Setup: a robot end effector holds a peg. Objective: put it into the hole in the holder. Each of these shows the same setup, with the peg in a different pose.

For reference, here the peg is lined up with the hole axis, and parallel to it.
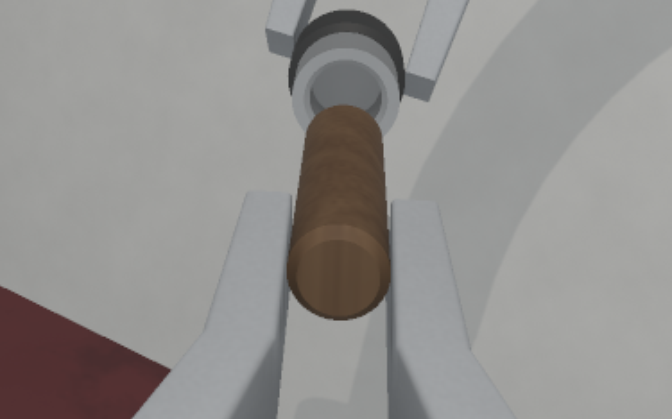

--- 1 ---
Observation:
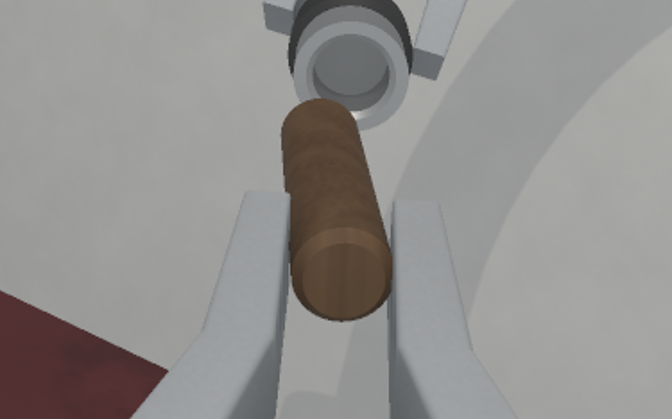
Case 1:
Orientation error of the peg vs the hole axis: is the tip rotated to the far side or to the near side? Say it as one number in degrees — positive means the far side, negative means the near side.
-1

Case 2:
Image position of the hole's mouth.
(350, 77)

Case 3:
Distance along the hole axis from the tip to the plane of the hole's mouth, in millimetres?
9 mm

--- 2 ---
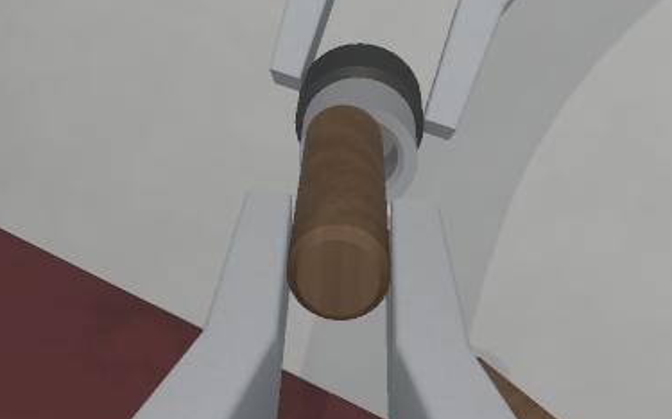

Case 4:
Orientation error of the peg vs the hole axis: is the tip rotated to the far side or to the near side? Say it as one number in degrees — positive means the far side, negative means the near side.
6

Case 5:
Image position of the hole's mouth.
(358, 159)

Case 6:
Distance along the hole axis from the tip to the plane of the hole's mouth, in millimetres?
1 mm

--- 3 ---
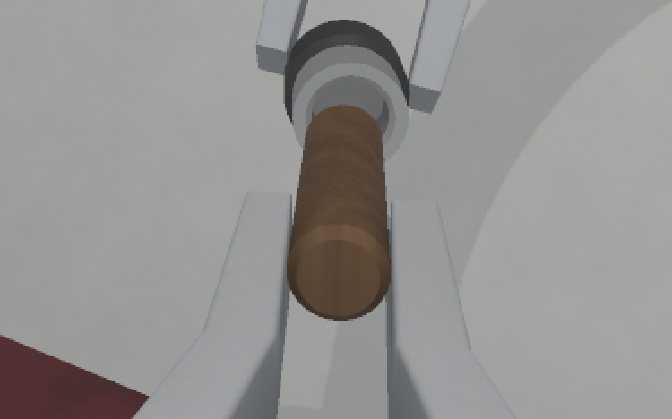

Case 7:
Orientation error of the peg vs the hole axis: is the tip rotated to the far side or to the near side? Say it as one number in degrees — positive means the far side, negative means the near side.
1

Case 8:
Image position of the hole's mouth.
(350, 118)

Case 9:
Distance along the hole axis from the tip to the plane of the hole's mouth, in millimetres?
6 mm

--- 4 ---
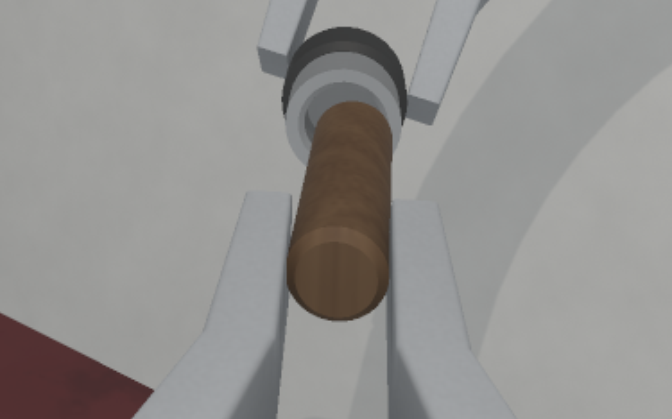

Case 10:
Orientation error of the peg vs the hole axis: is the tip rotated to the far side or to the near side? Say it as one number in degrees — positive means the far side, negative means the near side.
-2

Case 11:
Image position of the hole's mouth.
(343, 125)

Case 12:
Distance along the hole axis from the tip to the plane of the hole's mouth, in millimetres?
6 mm

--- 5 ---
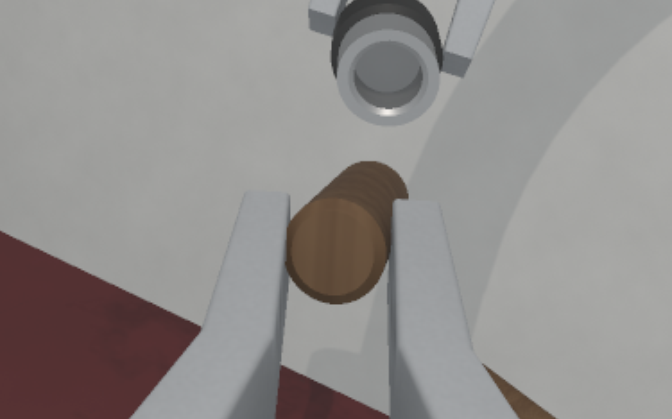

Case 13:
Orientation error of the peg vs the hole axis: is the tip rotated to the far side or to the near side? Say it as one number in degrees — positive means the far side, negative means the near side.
19

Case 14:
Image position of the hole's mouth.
(388, 78)

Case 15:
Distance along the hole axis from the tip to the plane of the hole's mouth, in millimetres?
31 mm

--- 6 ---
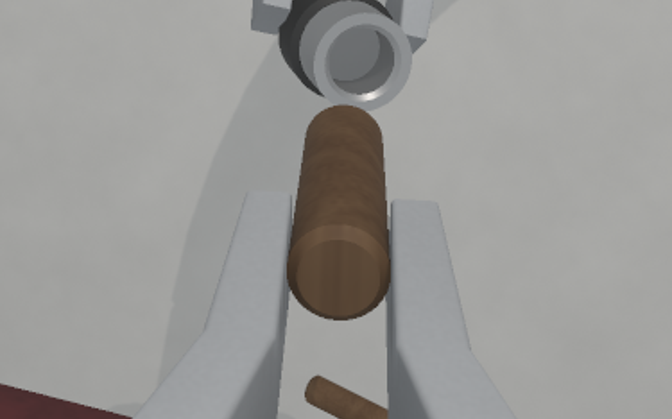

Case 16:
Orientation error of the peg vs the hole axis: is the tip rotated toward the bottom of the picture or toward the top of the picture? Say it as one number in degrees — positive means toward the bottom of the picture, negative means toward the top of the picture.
0

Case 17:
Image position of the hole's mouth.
(363, 63)

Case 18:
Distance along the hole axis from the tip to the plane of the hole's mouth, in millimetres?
27 mm

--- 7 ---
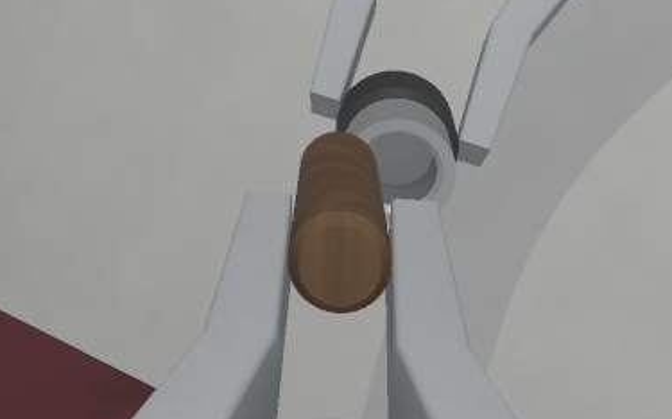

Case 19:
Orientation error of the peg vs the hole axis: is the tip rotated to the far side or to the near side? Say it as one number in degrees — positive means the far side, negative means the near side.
8

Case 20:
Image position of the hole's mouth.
(398, 172)

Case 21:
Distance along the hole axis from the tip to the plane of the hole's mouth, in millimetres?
9 mm
